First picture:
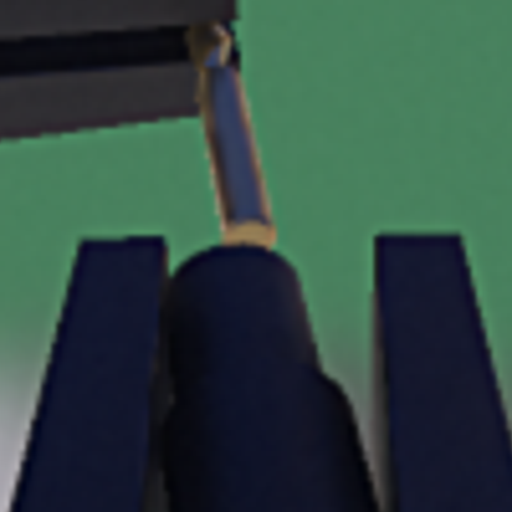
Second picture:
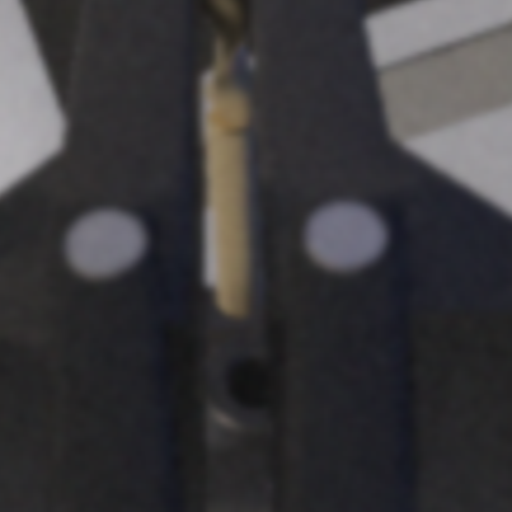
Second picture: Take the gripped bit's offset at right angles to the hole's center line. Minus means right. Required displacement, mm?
-1.2 mm
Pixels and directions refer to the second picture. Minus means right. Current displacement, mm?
1.2 mm
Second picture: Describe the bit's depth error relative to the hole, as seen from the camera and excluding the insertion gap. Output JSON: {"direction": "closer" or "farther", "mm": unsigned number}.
{"direction": "farther", "mm": 2.8}
